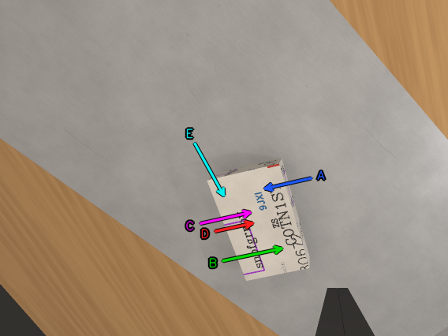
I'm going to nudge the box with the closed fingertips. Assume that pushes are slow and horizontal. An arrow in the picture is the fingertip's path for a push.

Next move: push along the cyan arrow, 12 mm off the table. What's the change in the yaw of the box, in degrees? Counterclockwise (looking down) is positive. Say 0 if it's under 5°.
9
